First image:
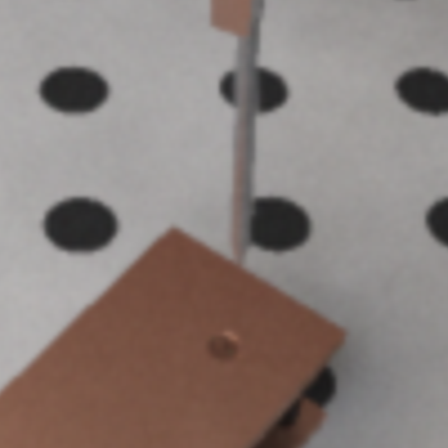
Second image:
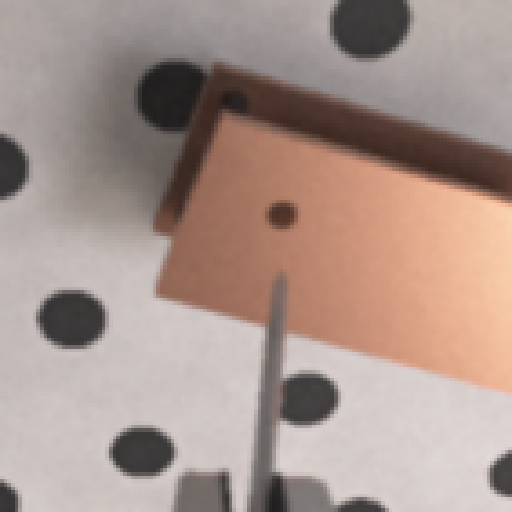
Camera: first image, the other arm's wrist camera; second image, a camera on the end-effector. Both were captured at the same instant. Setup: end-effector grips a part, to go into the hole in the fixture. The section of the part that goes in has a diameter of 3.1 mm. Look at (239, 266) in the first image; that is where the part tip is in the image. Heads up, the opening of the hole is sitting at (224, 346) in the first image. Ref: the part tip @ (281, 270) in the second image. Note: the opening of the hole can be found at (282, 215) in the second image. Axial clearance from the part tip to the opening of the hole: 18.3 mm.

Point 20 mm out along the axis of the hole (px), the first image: (236, 267)
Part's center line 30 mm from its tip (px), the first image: (245, 103)
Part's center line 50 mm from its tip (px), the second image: (258, 509)
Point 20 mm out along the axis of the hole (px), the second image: (294, 276)
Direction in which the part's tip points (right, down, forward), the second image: [0.15, -0.59, 0.79]
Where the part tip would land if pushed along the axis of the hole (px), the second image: (271, 215)
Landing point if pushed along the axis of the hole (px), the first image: (228, 338)
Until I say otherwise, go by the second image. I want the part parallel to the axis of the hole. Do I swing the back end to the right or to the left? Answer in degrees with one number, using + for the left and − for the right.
-10
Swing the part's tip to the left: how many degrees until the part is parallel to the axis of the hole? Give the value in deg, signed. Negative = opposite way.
10
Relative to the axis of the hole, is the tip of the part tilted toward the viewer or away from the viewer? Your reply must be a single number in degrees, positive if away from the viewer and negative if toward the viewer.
-4
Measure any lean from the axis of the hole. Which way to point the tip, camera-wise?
Away from the camera.
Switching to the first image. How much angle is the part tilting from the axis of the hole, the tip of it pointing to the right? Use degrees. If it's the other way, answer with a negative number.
4
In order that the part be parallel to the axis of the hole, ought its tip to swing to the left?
Yes
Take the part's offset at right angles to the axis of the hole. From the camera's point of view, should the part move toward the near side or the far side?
Toward the near side.
